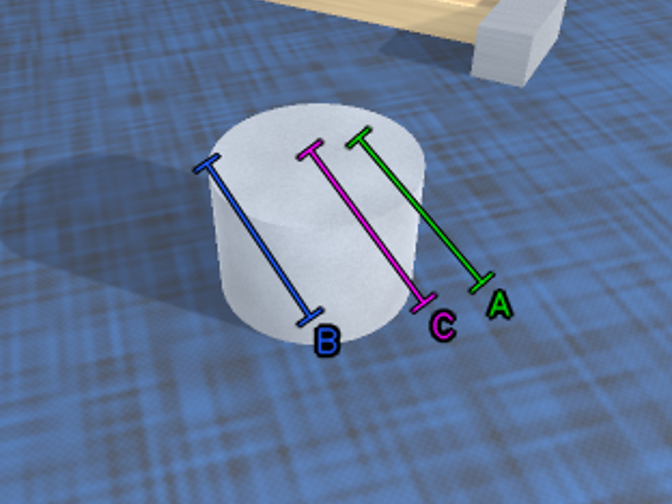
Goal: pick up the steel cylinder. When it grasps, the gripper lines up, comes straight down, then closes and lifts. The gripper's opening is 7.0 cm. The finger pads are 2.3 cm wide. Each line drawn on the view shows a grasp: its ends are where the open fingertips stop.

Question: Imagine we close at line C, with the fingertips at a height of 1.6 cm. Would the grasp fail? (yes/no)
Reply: no
